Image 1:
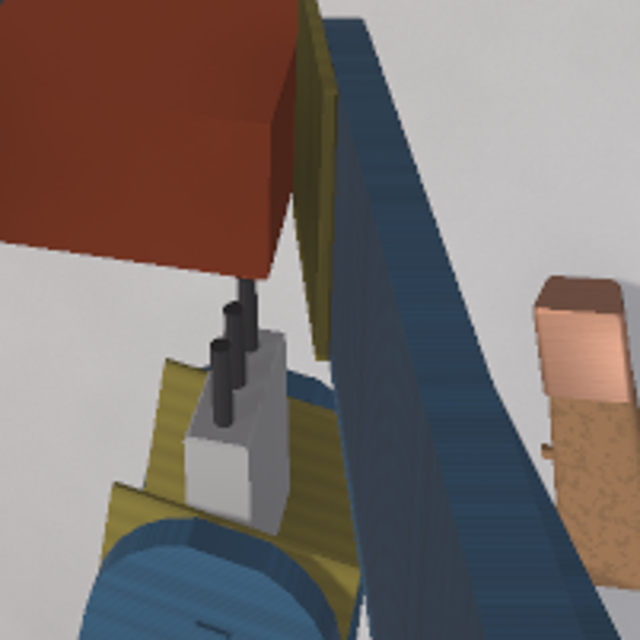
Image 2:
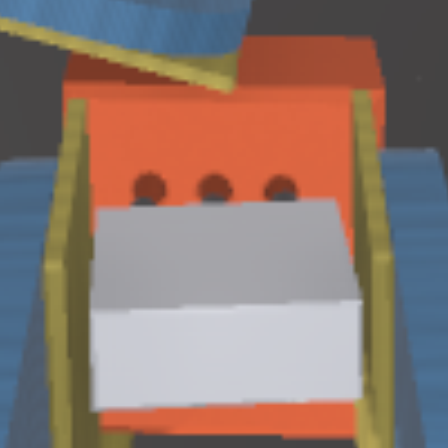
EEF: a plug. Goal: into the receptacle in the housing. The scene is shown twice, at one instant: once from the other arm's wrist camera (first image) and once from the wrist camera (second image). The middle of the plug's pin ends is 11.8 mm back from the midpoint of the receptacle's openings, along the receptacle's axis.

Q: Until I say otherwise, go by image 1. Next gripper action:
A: Swing the plug's back end 2.2° left, pivoting on its tip. Roll it 2.9° clockwise, as seen from its back end. Shift the plug 3 mm left and 1 mm away from the camera. Then push it straight in.

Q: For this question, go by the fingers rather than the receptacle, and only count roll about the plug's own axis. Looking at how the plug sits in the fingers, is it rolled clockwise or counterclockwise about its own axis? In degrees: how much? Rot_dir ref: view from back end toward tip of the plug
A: 0.1° counterclockwise

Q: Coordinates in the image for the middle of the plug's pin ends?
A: (233, 308)

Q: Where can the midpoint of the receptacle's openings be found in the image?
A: (203, 195)

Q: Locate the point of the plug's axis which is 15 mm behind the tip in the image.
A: (238, 436)

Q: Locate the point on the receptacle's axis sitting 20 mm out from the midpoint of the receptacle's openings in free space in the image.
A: (203, 374)

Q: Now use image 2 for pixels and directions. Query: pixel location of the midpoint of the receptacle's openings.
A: (215, 192)

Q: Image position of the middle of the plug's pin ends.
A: (214, 207)

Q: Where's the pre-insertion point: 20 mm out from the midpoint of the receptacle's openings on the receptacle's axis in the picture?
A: (215, 289)

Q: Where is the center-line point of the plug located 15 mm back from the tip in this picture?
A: (220, 278)

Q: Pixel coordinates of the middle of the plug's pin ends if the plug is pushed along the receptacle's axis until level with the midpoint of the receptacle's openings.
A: (214, 154)

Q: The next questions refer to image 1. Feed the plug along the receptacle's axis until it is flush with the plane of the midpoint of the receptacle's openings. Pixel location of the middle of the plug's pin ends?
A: (234, 200)

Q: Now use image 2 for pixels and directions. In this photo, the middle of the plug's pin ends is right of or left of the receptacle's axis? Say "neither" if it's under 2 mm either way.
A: neither
